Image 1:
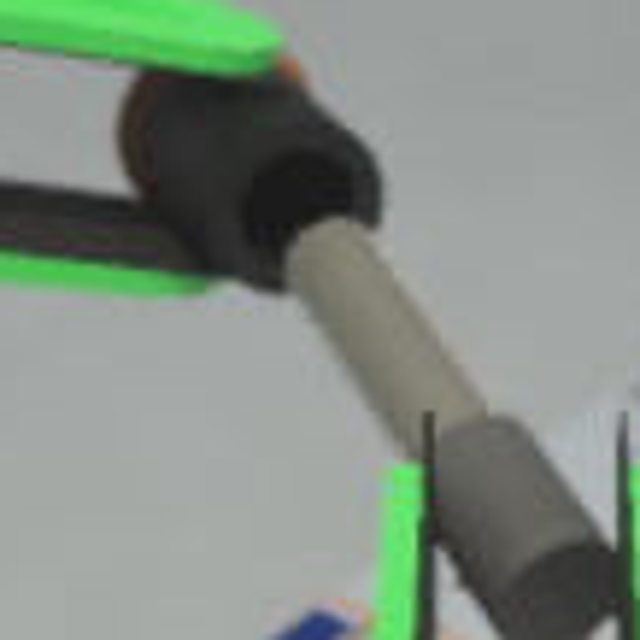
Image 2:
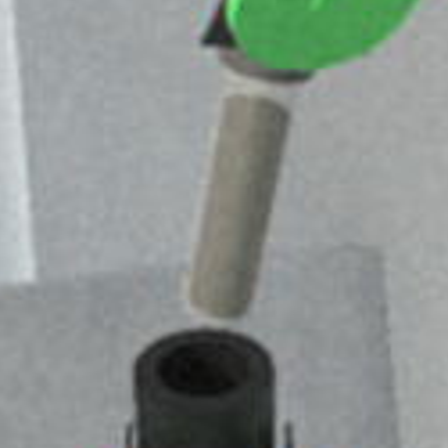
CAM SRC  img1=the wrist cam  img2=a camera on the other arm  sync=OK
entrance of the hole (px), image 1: [297, 208]
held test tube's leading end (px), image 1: [328, 257]
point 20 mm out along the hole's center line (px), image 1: [388, 298]
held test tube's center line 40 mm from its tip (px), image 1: [551, 584]
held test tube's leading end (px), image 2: [217, 310]
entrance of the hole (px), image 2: [203, 368]
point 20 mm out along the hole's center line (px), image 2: [197, 203]
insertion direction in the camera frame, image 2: [0.03, 0.92, 0.39]
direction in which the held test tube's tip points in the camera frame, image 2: [-0.17, 0.94, 0.31]
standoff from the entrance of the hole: 6.7 mm
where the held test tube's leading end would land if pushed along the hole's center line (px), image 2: [219, 364]
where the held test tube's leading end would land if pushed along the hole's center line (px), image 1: [299, 228]
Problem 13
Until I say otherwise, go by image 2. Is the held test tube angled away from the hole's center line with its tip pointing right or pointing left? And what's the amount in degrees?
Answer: left, 11.8 deg
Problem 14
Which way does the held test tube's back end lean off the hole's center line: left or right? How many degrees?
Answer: right, 11.8 deg
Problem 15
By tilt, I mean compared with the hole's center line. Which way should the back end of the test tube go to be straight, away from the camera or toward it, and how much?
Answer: Toward the camera, 4.8 degrees.
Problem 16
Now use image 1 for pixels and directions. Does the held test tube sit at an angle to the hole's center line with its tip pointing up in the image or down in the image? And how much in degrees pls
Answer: up, 12.6 deg
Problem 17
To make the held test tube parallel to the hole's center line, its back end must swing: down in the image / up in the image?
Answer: up
